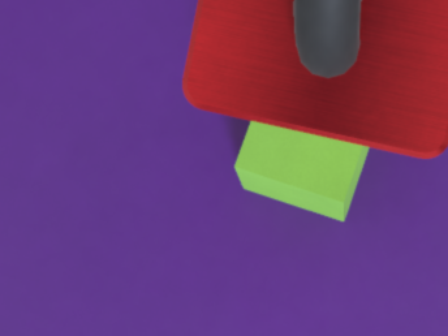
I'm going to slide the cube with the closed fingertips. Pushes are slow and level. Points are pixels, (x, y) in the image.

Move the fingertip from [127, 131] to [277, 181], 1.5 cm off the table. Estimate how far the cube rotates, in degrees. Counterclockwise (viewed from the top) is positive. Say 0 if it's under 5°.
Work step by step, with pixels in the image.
In the image, it goes mostly right.
The center of mass is at [309, 144].
The push's line passes below the center of mass.
Pushing right, below the center of mass, turns it counterclockwise.
Answer: 29
